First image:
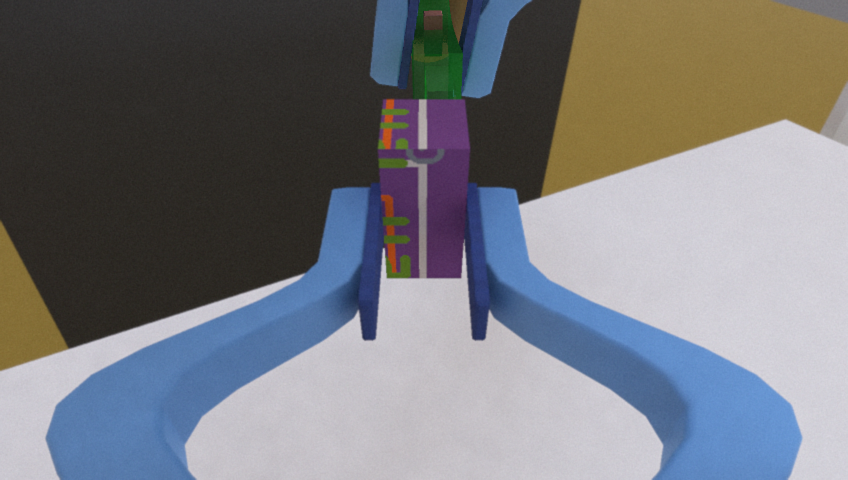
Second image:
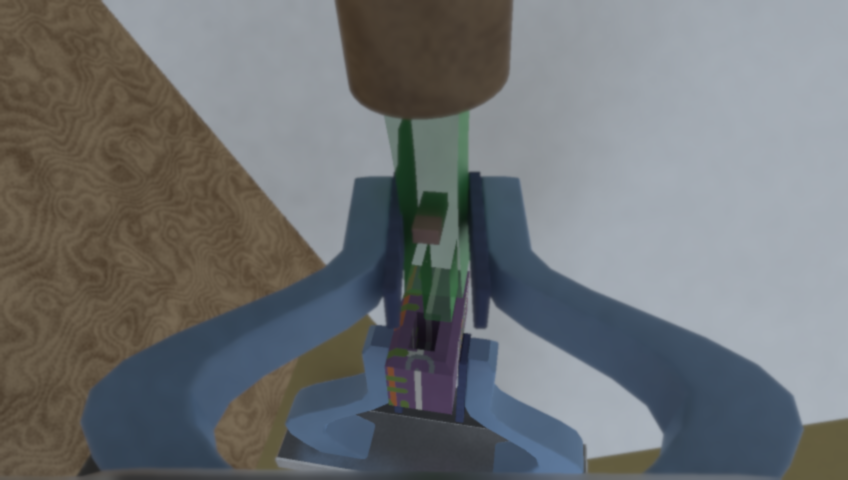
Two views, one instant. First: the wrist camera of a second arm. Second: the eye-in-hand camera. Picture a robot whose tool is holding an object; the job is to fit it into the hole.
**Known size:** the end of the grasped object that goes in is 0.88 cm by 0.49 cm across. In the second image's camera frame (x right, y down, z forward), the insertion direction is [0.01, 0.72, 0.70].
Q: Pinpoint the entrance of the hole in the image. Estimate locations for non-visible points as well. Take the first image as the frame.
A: [423, 137]
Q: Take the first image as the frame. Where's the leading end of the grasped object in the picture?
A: [440, 111]
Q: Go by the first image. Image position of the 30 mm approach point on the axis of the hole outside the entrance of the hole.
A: [423, 61]
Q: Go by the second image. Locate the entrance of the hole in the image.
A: [425, 331]
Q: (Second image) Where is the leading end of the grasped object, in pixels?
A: [441, 302]
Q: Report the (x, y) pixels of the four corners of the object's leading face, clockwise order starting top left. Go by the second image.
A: [433, 285], [457, 287], [450, 321], [425, 319]
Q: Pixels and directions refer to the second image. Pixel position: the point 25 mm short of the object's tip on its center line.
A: [436, 198]
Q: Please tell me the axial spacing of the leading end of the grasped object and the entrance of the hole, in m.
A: 0.0092
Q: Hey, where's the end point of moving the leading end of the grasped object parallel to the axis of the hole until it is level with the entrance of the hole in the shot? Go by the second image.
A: [441, 332]
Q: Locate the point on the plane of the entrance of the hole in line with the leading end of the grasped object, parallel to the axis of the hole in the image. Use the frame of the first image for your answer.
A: [441, 138]
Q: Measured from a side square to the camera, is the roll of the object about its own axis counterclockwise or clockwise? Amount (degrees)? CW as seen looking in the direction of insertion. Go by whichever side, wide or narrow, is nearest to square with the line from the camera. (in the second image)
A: 12° clockwise
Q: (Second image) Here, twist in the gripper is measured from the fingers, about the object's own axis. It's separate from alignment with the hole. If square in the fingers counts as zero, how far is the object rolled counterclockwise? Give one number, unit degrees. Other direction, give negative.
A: -10
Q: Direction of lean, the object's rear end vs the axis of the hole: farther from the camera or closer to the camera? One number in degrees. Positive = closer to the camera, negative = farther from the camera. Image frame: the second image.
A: -1
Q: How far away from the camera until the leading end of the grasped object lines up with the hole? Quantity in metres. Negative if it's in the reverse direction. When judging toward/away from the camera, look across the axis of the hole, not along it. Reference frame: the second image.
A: 0.0004
